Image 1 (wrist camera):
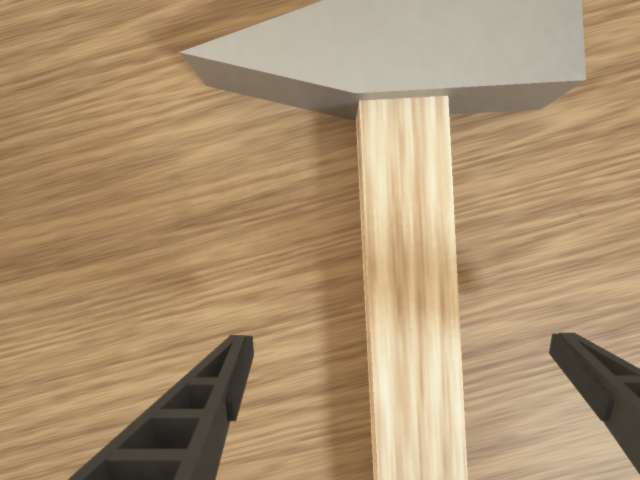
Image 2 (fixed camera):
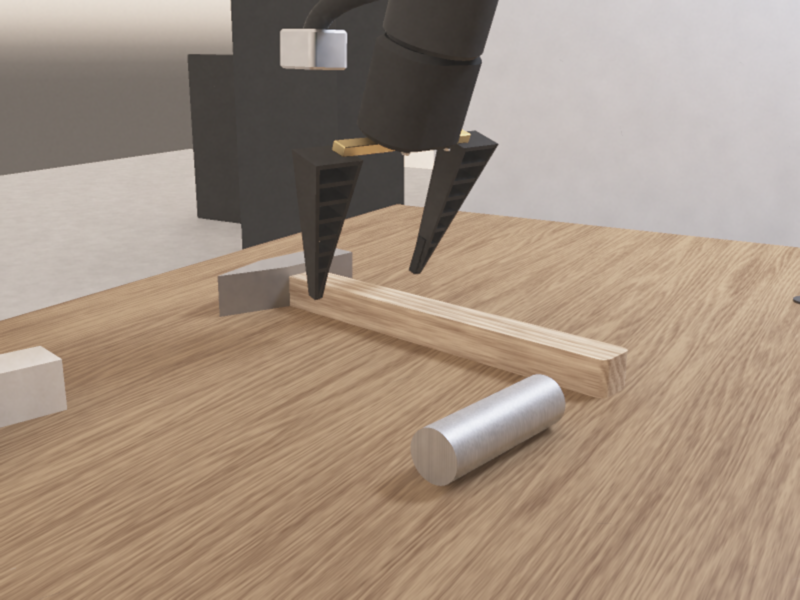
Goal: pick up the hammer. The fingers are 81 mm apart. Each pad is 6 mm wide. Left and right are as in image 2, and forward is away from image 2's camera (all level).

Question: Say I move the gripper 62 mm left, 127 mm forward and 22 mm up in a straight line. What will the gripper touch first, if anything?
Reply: Nothing
